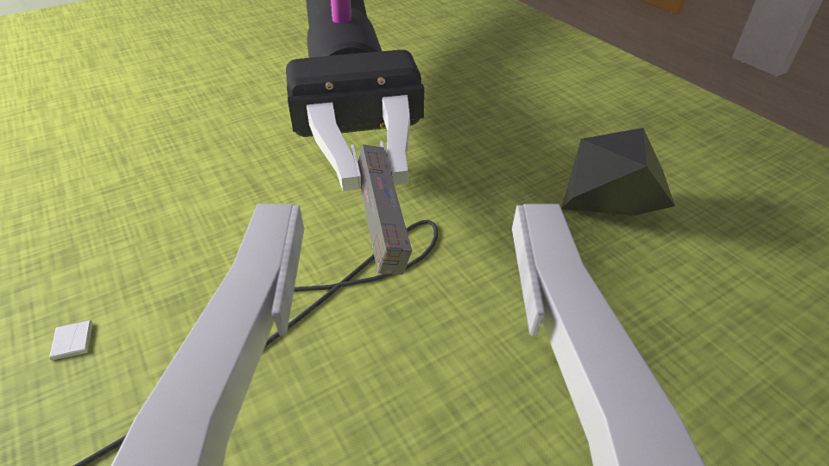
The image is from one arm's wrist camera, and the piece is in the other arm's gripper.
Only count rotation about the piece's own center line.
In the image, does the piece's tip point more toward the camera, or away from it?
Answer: Toward
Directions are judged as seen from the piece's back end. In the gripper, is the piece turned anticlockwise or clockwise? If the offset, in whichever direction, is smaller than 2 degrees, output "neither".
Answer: Anticlockwise
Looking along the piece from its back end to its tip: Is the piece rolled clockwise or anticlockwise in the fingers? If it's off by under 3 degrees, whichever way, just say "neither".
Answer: Anticlockwise
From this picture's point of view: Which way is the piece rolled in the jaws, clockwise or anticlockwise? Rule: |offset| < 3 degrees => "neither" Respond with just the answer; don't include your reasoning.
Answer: Clockwise
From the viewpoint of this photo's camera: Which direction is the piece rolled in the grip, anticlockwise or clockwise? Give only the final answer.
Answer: Clockwise
